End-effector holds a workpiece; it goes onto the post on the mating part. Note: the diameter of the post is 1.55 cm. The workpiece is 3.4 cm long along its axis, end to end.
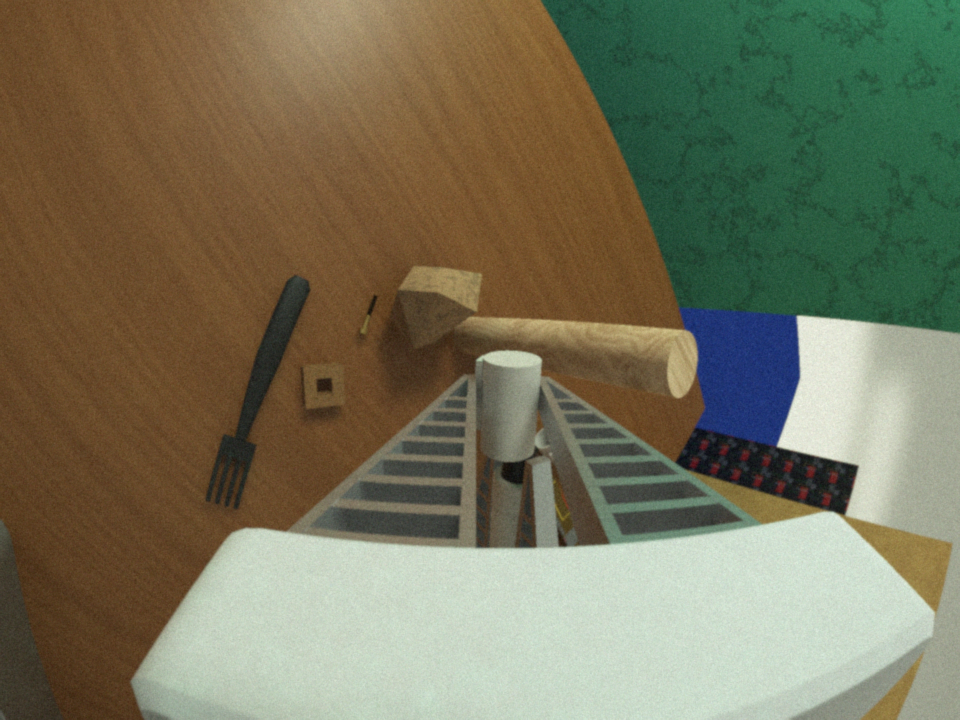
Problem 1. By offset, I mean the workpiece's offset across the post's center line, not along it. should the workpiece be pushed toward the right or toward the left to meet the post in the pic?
toward the right
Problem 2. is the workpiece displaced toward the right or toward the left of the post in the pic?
toward the left
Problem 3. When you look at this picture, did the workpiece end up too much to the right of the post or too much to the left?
left
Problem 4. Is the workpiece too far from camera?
No
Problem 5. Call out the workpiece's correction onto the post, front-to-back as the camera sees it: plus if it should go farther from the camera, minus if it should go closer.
+16 mm
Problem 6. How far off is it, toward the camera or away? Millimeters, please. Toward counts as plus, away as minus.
+16 mm
